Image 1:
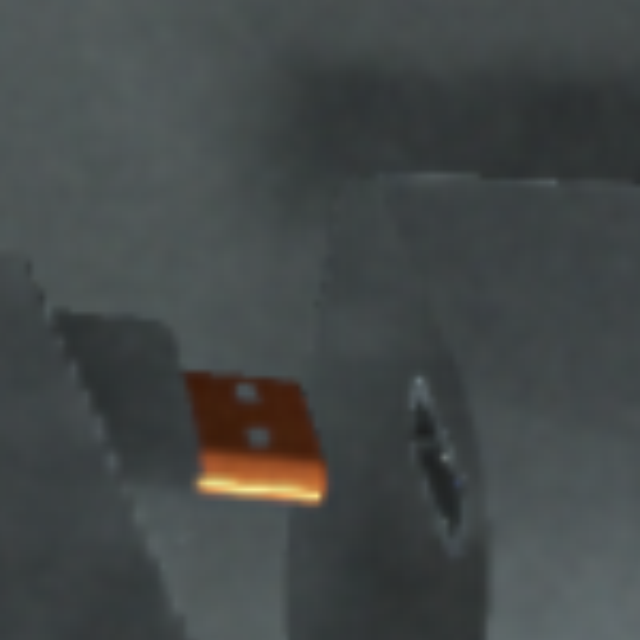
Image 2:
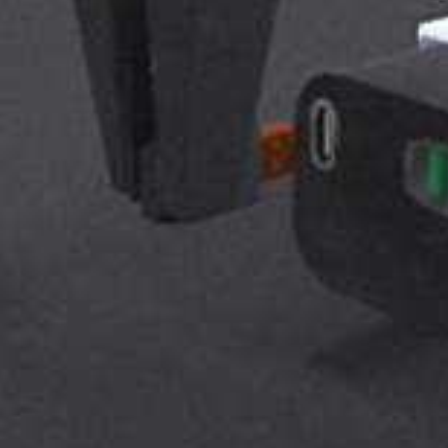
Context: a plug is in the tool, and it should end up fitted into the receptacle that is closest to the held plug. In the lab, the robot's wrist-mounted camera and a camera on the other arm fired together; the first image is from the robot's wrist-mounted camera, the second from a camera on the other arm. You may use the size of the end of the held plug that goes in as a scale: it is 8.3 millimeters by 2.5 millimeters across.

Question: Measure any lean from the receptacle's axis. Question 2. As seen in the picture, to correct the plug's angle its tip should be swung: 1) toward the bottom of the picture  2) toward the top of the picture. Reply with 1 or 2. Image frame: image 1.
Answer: 2

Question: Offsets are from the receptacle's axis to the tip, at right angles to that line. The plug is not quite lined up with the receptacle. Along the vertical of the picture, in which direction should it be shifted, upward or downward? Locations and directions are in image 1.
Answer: Downward

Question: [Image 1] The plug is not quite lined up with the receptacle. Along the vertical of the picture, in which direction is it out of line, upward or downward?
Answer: Upward

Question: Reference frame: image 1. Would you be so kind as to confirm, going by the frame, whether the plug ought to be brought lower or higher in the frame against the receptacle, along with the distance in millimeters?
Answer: Lower, 1.0 mm
